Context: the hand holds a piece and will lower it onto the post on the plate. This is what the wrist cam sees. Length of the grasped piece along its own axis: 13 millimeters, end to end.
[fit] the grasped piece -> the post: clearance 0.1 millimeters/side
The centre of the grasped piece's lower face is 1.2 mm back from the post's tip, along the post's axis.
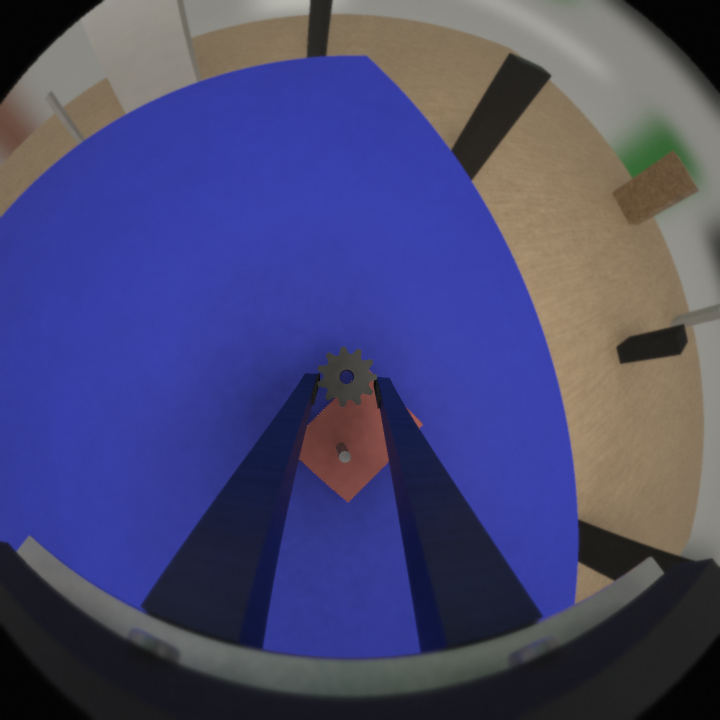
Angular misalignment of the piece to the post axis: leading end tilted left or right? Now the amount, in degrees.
right, 5 degrees
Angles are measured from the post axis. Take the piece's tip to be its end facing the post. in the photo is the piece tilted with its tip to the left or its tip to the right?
right
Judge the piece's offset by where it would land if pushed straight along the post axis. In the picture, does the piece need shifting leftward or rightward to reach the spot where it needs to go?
It needs shifting leftward.
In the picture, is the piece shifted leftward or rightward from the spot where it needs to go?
It's shifted rightward.
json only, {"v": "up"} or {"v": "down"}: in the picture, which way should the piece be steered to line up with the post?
{"v": "down"}
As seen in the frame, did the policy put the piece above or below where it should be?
Above
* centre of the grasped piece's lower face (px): x=346, y=377
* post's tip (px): x=344, y=457
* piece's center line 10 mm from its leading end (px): x=346, y=376
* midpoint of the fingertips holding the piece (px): x=347, y=379
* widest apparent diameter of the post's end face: 12 px
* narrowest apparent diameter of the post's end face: 11 px
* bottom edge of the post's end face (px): x=344, y=462
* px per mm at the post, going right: 2.3
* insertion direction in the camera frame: [-0.15, 0.11, 0.98]
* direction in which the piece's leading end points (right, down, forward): [-0.07, 0.07, 1.00]
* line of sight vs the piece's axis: 1 degree
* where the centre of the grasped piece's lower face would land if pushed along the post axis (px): x=346, y=377
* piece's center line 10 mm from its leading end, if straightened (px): x=349, y=375
